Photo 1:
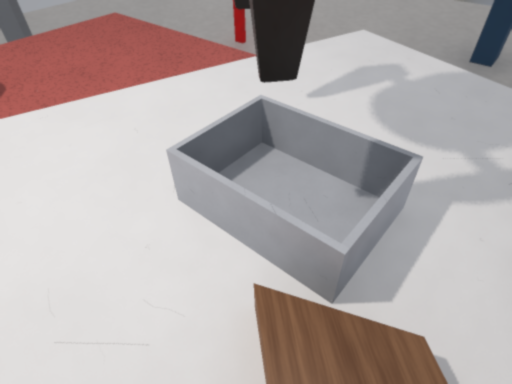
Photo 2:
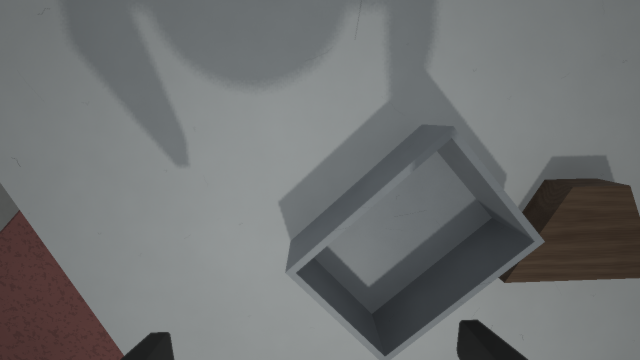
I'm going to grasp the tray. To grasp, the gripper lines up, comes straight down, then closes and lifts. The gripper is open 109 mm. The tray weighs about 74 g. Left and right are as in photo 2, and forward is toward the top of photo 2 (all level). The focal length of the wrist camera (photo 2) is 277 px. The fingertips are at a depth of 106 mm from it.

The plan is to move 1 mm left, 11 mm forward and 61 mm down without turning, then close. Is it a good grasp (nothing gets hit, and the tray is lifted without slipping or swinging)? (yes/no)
yes
